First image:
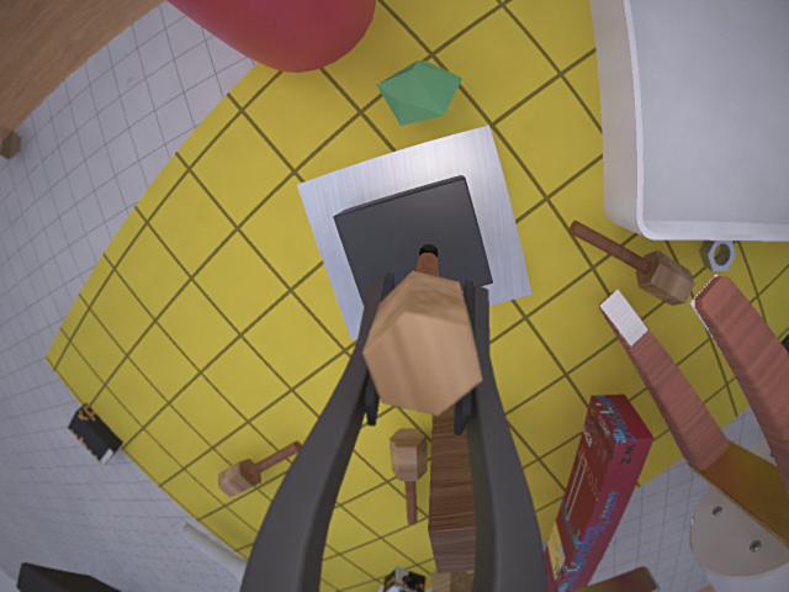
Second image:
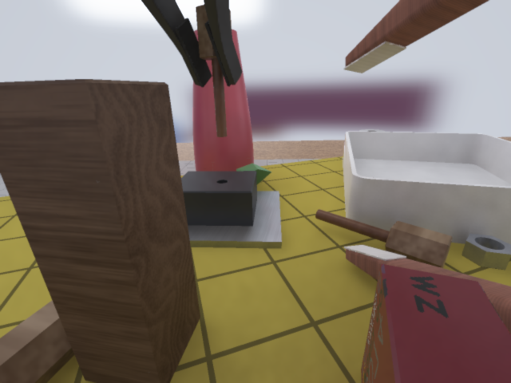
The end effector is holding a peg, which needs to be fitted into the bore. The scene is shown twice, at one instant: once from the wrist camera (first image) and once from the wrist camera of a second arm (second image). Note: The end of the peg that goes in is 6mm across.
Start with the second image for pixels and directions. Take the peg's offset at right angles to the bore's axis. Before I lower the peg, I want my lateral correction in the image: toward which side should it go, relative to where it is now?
The left.
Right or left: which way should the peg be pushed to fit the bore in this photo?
It should be pushed to the left.
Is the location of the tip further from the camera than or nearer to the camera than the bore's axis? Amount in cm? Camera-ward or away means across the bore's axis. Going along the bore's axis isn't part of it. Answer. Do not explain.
0.32 cm further
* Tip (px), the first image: (427, 262)
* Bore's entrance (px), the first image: (428, 253)
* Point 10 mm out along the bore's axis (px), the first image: (428, 260)
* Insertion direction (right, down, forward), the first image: [0.09, -0.32, 0.94]
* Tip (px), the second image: (222, 136)
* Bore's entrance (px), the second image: (222, 181)
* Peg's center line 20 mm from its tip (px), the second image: (219, 100)
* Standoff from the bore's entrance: 2.72 cm
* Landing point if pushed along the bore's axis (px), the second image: (225, 179)
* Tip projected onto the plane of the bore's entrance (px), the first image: (429, 243)
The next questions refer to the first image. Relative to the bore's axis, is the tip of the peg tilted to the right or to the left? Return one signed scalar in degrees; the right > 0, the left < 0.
-0.5
